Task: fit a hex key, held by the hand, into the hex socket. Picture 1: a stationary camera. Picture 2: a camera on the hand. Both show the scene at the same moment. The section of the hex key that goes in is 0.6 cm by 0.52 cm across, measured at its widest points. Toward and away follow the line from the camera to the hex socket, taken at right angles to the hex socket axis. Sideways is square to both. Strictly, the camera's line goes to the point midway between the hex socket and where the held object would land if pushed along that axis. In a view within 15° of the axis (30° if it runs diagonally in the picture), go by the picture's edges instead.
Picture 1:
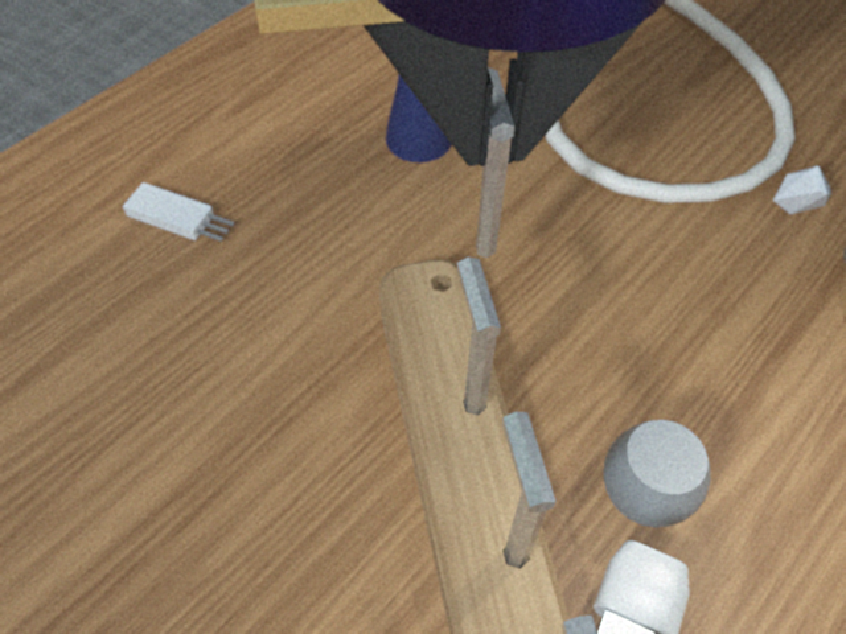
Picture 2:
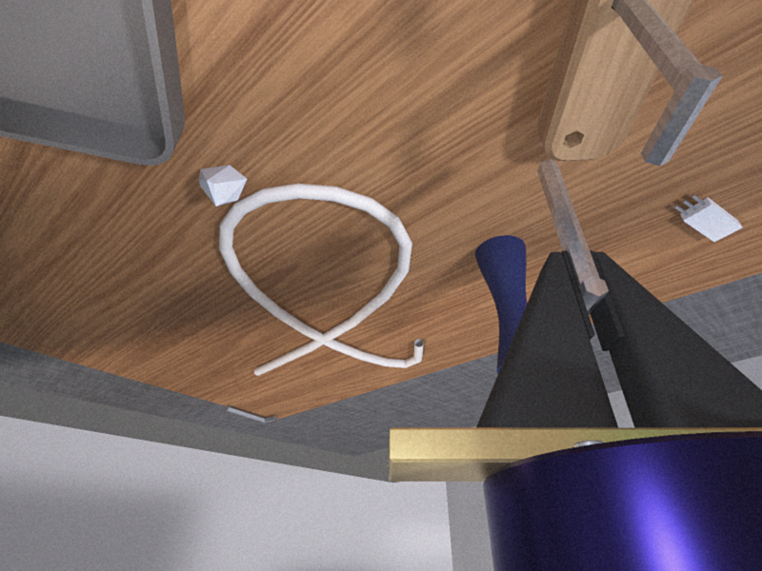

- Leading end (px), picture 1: (485, 250)
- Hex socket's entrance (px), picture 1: (441, 282)
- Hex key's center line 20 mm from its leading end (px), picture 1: (491, 201)
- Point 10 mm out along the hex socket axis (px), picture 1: (442, 262)
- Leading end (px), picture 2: (546, 166)
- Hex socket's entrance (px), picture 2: (573, 139)
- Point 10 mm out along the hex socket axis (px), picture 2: (581, 159)
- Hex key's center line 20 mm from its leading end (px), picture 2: (562, 213)
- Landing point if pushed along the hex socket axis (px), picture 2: (536, 138)
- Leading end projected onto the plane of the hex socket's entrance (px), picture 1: (482, 279)
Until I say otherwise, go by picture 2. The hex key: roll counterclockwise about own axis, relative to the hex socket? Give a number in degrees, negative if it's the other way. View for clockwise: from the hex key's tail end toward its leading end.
-4
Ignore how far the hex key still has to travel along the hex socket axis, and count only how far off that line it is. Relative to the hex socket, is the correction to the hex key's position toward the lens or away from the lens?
Away from the lens
